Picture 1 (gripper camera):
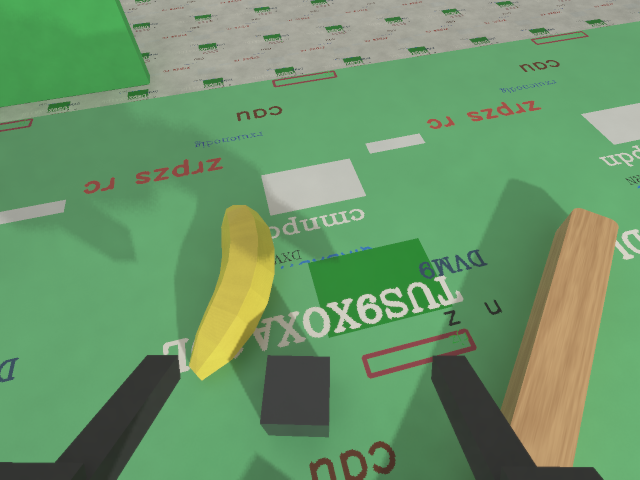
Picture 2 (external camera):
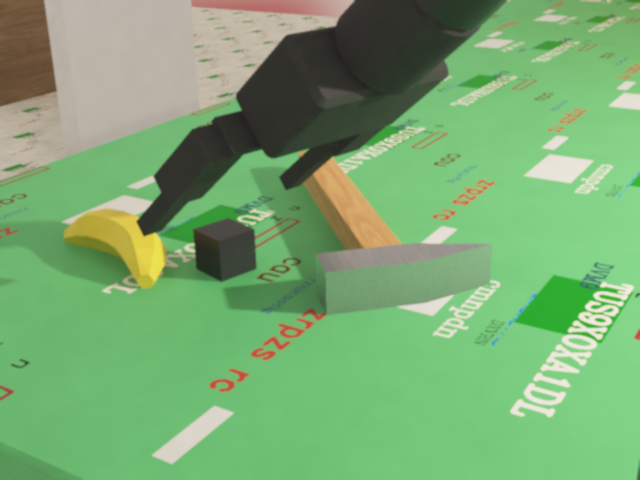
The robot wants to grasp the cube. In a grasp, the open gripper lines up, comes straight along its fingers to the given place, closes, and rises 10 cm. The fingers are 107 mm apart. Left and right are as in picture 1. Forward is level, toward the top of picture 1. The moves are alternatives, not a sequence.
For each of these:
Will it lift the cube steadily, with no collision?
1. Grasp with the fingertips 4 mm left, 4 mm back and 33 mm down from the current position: Yes
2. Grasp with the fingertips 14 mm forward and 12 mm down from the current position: No
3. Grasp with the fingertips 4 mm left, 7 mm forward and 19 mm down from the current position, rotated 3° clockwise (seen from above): Yes
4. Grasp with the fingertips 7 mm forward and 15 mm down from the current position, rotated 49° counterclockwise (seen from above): No
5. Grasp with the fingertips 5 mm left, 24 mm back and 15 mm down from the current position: No
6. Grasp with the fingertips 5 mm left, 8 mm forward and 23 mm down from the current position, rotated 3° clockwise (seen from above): Yes
